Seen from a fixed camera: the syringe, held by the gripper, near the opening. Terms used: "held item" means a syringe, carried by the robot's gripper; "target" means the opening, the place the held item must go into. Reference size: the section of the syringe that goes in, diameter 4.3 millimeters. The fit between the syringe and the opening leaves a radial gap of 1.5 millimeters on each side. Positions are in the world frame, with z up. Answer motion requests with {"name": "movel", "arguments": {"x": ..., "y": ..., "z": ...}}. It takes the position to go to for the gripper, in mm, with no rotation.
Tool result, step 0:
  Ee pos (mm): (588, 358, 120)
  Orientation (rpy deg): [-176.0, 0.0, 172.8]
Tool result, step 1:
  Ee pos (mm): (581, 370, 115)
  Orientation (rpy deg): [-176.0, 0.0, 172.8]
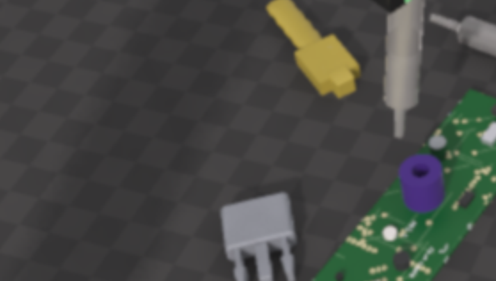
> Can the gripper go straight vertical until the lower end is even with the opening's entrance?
{"name": "movel", "arguments": {"x": 581, "y": 370, "z": 92}}
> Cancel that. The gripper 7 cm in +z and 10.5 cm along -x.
{"name": "movel", "arguments": {"x": 476, "y": 370, "z": 185}}
